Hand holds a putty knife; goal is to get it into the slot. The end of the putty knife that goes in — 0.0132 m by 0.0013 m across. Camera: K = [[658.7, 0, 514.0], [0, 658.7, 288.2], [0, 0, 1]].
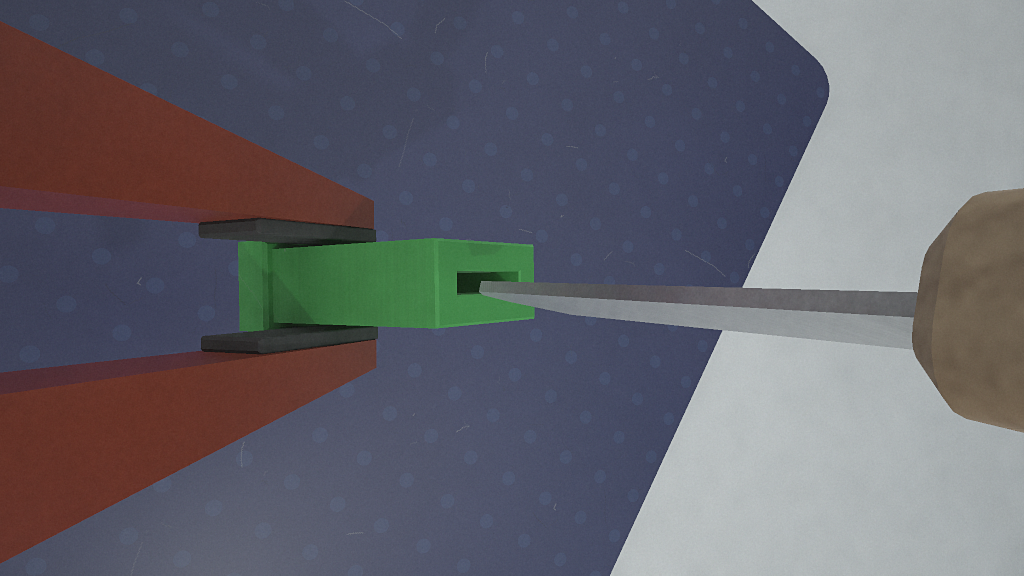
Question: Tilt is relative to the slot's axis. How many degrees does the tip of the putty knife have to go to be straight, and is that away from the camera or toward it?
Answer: 27°, toward the camera
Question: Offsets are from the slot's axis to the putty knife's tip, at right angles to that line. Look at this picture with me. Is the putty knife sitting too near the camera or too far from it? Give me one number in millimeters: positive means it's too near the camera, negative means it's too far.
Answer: +9.3 mm
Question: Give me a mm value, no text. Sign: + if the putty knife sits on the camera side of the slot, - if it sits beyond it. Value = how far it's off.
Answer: 9.3
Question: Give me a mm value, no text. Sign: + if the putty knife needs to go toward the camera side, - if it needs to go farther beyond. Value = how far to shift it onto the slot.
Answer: -9.3
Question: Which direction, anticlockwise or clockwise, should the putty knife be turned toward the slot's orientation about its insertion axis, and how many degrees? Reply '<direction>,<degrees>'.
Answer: anticlockwise,14
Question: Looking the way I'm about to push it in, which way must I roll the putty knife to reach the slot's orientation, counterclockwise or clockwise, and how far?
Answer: Counterclockwise, 14°.
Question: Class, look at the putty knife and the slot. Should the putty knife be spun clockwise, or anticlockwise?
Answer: anticlockwise
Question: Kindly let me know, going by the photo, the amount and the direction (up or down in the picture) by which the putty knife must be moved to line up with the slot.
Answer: Up, 2.0 mm
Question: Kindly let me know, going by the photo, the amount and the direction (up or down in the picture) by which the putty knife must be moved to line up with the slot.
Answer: Up, 2.0 mm
